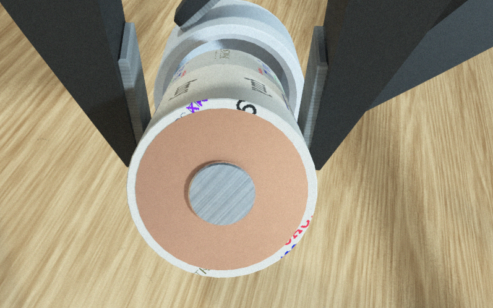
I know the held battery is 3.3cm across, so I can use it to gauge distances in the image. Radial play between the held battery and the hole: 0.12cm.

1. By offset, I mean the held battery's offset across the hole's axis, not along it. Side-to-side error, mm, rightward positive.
-1.2 mm
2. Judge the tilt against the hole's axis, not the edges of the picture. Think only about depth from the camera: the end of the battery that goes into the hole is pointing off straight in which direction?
Away from the camera
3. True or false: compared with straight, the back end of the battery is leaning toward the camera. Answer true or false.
true
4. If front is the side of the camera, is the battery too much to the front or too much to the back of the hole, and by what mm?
Too much to the front, 2.9 mm.
